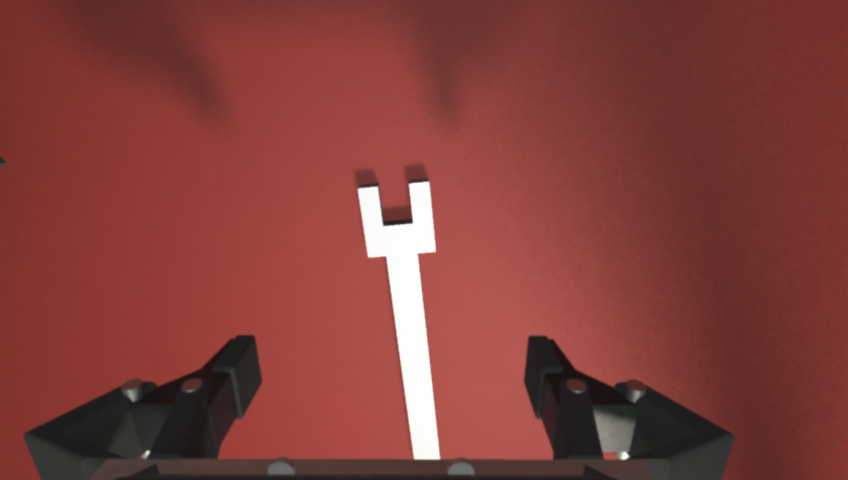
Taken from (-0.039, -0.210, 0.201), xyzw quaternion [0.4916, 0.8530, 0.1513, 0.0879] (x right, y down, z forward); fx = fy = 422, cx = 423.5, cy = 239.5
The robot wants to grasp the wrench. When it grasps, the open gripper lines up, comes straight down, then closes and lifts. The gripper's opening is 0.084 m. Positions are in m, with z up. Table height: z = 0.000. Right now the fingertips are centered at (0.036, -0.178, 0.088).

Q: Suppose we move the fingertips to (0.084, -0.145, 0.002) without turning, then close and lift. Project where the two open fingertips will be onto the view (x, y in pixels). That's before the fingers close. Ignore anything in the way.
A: (338, 352) and (490, 352)

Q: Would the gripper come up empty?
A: No
